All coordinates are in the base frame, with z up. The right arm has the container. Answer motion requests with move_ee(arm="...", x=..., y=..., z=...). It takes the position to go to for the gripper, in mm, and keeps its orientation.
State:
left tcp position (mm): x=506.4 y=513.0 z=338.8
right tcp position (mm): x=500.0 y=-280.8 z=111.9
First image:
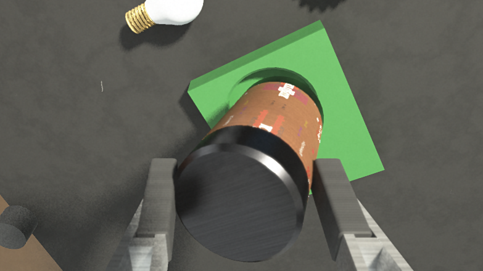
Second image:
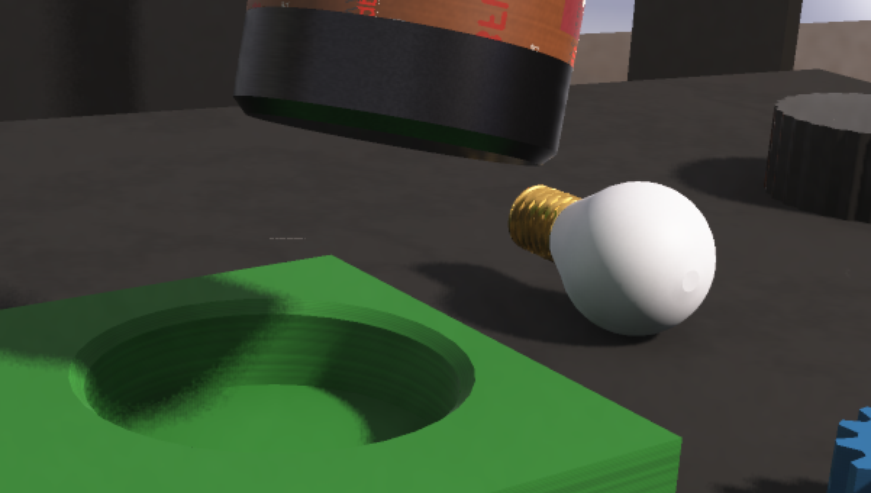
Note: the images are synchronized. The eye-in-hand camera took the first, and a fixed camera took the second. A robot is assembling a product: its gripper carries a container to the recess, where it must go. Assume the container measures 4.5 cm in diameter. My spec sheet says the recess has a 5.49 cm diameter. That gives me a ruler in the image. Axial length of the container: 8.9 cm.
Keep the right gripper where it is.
move_ee(arm="right", x=500.0, y=-280.8, z=111.9)
